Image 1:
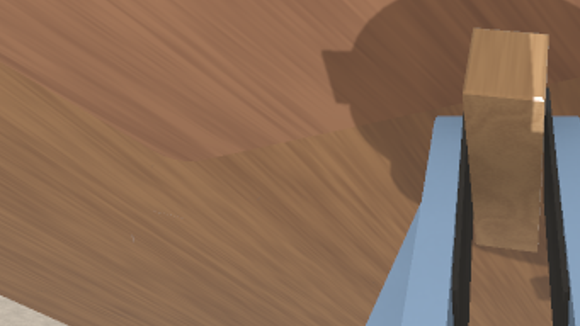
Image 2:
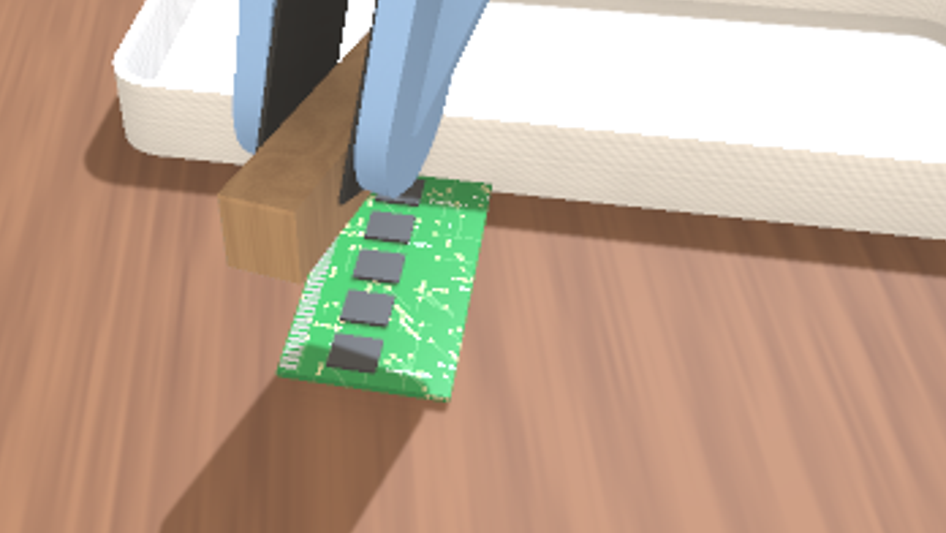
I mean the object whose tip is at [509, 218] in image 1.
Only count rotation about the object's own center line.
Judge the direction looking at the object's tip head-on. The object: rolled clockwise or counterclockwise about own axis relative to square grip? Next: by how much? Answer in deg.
Counterclockwise, 6°
